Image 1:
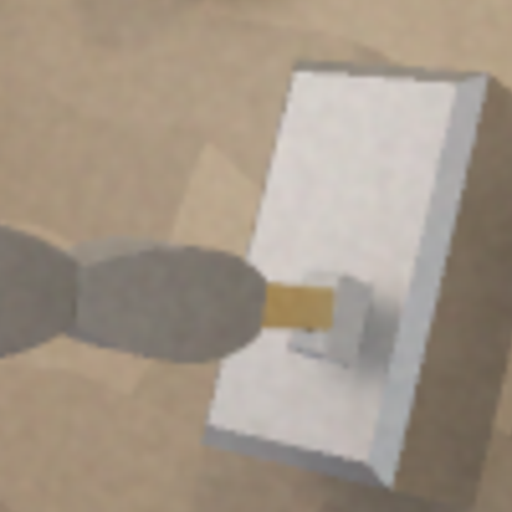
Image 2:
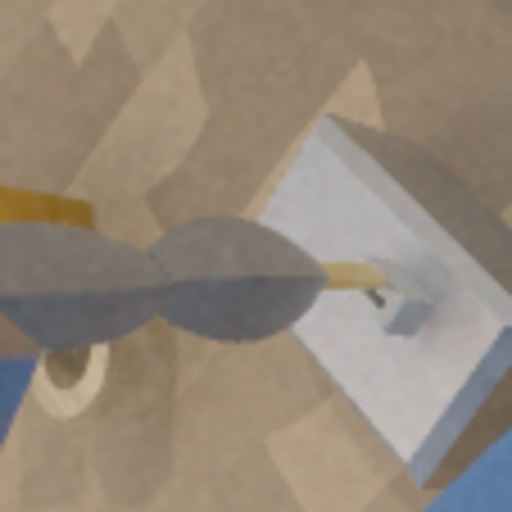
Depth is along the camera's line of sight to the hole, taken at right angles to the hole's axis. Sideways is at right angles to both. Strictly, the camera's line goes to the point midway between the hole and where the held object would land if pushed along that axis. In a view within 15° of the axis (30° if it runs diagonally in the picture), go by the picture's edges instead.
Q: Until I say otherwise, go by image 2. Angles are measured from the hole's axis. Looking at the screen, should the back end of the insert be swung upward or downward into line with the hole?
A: upward

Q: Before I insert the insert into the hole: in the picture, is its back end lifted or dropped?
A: Dropped

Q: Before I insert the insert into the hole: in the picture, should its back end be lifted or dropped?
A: Lifted

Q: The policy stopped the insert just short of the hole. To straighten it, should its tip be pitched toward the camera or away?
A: Its tip should be pitched toward the camera.

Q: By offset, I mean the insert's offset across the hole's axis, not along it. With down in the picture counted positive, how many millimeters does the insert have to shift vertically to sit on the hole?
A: 2 mm

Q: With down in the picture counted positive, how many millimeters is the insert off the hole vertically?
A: -2 mm

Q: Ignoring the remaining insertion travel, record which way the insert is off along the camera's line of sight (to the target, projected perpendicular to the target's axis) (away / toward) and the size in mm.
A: Toward, 1 mm

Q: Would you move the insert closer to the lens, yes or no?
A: No
